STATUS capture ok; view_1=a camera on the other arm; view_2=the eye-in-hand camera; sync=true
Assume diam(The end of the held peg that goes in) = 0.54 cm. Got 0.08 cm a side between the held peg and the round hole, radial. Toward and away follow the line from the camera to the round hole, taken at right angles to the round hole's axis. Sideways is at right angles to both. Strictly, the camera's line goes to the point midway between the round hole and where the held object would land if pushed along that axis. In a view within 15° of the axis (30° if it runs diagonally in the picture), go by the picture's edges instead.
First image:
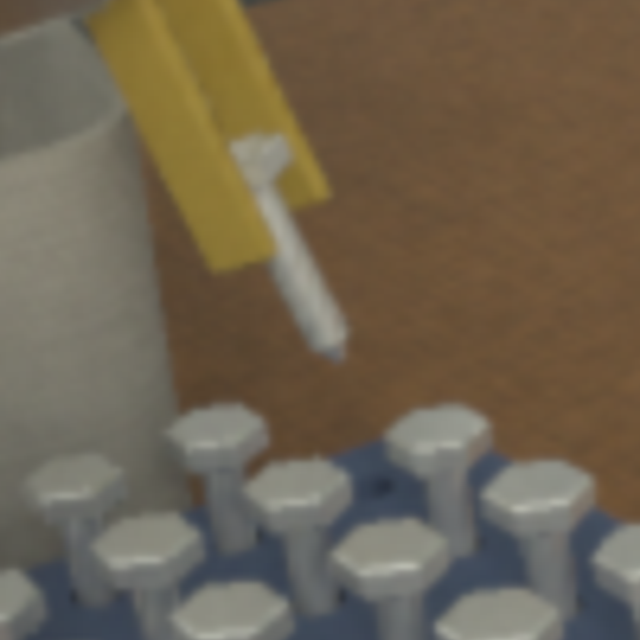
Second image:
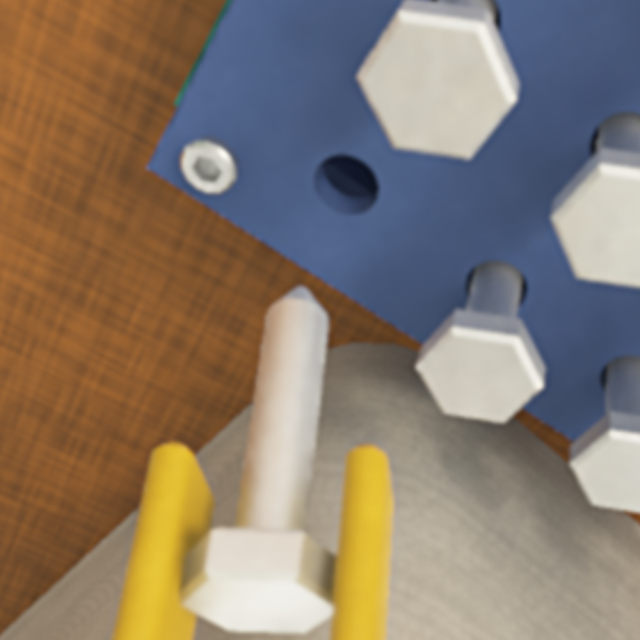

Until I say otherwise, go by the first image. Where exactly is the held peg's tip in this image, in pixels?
(340,360)
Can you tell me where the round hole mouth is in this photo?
(368,488)
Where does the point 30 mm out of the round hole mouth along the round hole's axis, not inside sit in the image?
(332,274)
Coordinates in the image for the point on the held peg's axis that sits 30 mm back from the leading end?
(234,154)
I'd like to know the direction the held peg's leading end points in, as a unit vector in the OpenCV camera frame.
[0.38, 0.88, 0.27]
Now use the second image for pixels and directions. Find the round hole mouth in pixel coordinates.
(346,185)
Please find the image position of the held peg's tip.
(301,290)
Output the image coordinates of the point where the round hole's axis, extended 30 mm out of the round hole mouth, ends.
(263,362)
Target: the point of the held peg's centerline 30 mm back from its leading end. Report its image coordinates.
(260,606)
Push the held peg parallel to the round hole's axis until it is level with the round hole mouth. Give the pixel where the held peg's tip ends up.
(346,193)
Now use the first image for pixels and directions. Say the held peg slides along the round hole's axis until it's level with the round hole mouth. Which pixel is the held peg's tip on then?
(362,488)
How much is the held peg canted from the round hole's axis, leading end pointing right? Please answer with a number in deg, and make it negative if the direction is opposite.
17
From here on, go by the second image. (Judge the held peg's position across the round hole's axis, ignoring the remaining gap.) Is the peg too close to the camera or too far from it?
Too far
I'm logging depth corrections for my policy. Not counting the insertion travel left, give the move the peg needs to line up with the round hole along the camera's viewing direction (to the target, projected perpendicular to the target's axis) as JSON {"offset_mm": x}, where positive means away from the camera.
{"offset_mm": -0.8}
